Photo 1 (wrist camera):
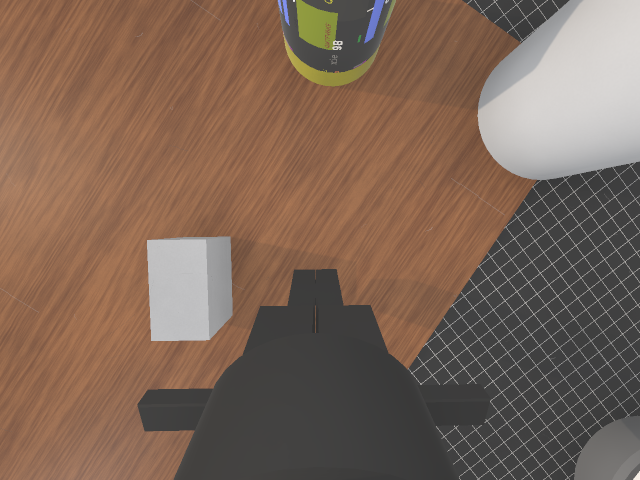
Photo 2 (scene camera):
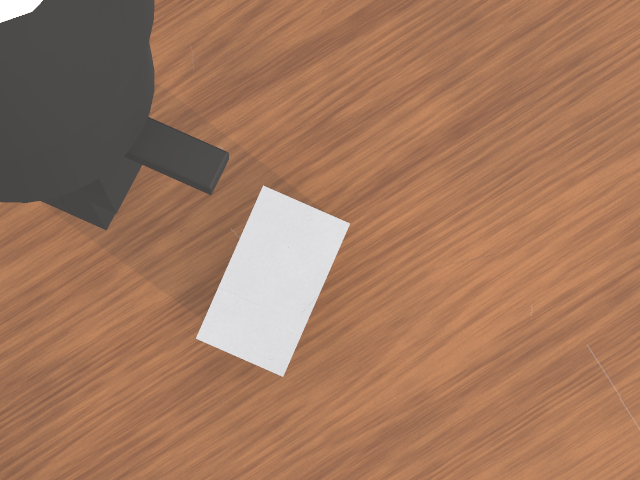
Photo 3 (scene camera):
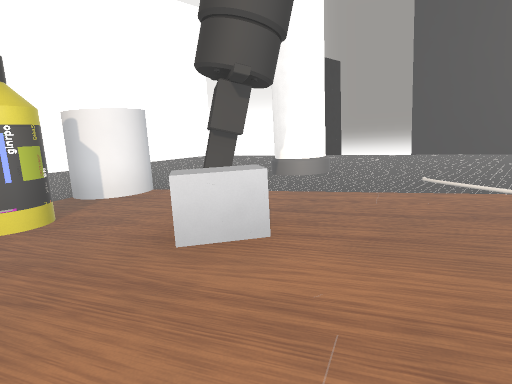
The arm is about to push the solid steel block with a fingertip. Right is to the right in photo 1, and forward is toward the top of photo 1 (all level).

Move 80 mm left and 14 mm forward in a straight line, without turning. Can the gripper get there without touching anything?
No.
